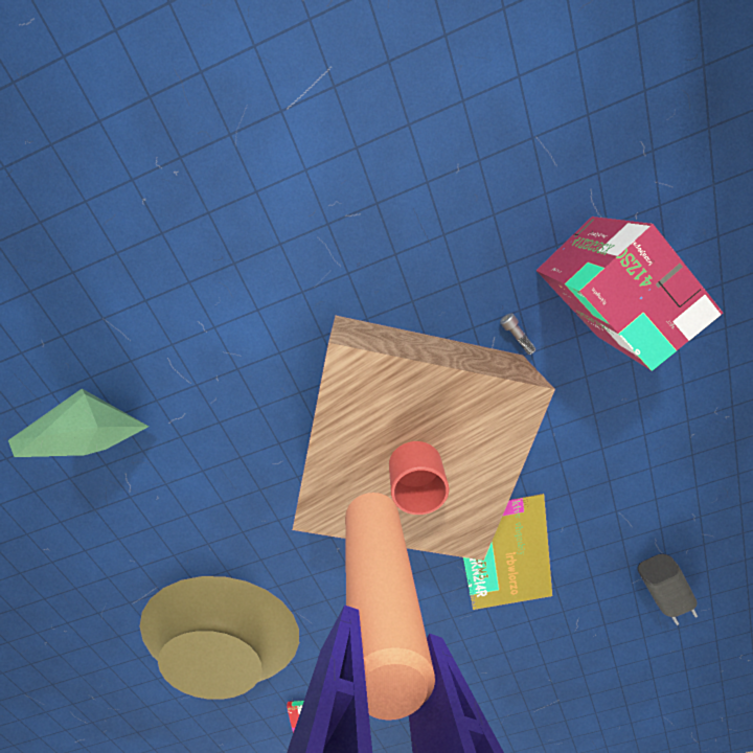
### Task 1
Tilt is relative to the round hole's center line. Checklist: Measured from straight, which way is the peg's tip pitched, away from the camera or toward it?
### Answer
The tip is pitched 8° away from the camera.
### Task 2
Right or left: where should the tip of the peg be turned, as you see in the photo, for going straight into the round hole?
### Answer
right
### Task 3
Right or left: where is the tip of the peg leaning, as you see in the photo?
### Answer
left
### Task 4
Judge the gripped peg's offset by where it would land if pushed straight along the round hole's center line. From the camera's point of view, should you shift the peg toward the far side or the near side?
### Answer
The far side
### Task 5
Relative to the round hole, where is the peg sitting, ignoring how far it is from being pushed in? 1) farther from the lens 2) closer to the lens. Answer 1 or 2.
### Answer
2
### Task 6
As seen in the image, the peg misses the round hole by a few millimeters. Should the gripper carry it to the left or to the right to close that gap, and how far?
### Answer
To the right, 19.5 mm
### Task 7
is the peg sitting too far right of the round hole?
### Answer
no
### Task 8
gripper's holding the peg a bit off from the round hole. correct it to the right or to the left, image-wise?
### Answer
to the right
